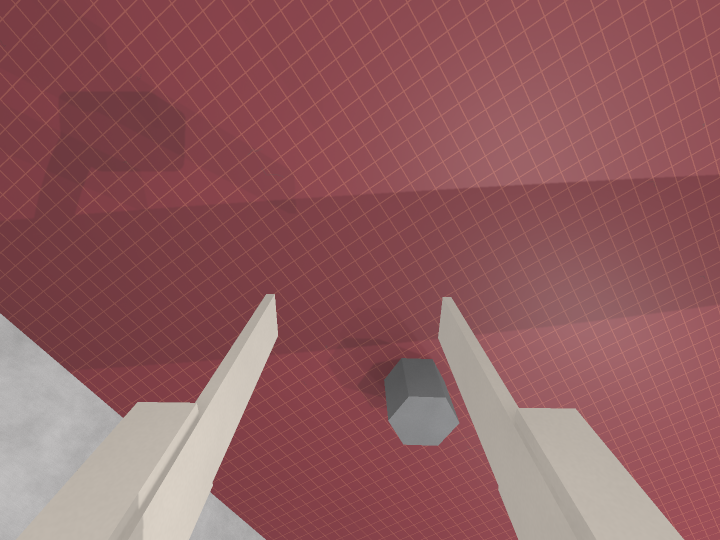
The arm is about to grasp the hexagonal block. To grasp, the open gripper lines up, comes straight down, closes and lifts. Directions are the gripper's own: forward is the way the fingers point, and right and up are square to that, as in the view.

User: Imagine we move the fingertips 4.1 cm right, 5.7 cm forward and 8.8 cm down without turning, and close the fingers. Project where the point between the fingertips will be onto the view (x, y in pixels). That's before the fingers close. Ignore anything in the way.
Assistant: (415, 390)

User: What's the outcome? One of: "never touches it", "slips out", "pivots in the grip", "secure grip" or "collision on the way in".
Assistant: secure grip

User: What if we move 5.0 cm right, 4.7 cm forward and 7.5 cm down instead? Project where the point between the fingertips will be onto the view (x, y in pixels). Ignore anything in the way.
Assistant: (434, 384)

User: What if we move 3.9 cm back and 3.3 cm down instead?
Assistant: (356, 448)

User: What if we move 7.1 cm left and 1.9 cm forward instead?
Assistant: (215, 294)

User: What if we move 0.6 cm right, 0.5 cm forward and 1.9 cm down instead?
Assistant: (370, 346)
